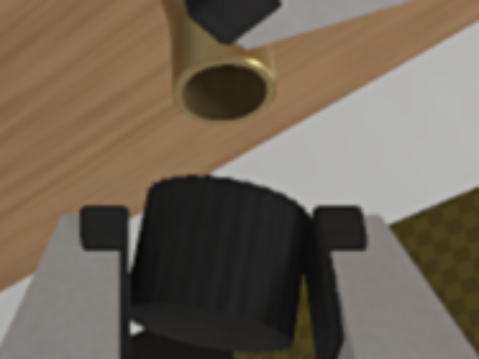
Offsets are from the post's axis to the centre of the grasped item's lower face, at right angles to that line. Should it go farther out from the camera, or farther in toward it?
Farther out from the camera, 2 mm.
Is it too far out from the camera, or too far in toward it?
Too far in toward the camera, 2 mm.
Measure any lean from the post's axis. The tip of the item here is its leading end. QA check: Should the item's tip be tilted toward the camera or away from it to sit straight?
The tip should be tilted 14° away from the camera.
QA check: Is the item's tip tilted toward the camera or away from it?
The tip is tilted 14° toward the camera.
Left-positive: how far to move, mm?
-1 mm
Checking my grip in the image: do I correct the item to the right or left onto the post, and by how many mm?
Right, 1 mm
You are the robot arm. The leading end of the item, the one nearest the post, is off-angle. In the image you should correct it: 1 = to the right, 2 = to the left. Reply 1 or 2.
2
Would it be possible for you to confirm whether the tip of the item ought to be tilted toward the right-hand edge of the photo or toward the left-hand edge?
It ought to be tilted toward the left-hand edge.
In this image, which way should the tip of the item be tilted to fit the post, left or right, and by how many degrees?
Left, 14 degrees
